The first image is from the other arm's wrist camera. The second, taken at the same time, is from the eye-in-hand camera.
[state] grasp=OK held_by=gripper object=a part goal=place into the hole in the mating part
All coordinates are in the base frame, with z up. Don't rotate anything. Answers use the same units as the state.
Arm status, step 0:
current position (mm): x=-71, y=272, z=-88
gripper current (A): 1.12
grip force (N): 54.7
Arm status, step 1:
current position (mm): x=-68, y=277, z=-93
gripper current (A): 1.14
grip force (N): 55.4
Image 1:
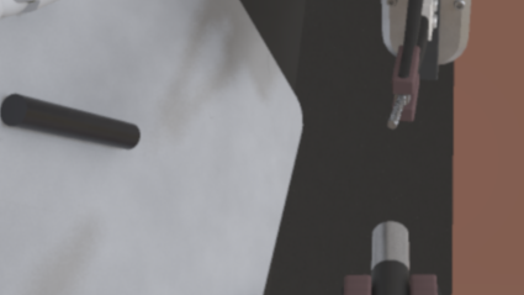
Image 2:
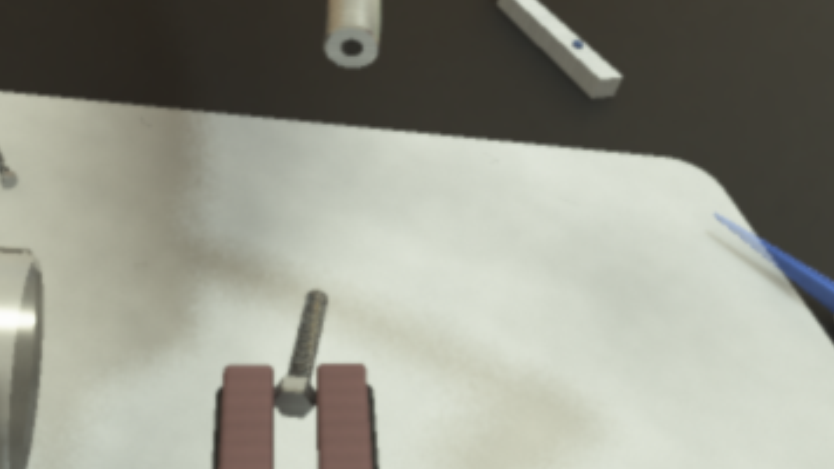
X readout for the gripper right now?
-68
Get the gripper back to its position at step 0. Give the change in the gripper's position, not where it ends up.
x=-3, y=-5, z=5
